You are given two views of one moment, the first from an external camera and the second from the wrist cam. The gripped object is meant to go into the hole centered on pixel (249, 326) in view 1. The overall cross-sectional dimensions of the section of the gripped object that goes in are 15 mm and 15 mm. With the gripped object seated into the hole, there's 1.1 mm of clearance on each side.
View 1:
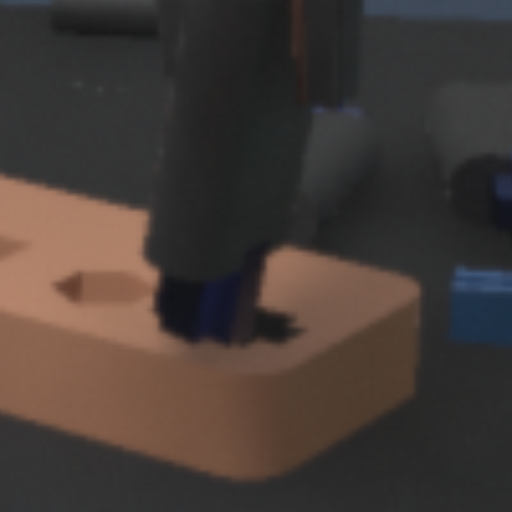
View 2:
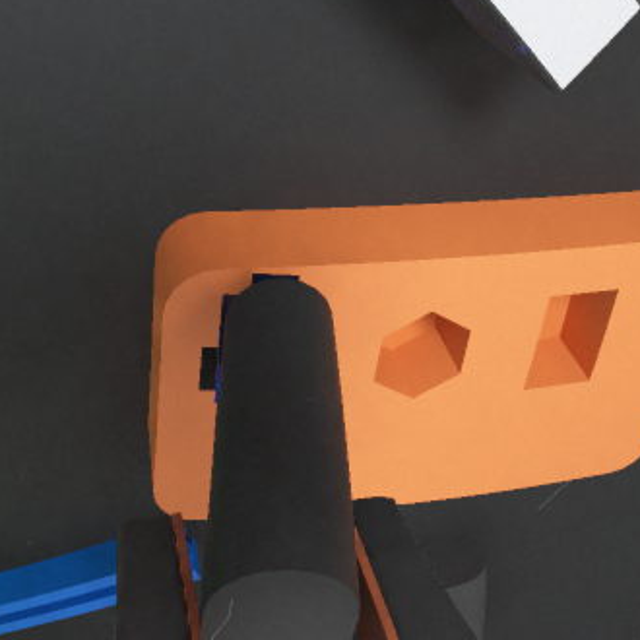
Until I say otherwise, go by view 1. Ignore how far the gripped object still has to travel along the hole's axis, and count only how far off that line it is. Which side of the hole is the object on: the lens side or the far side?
the lens side
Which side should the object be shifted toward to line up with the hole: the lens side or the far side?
the far side
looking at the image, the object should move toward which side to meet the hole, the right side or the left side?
the right side
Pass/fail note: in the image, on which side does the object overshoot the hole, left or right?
Left
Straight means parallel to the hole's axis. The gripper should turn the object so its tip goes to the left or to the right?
So the tip goes to the right.
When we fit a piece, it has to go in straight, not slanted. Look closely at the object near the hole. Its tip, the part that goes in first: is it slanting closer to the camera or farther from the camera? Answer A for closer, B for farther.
B
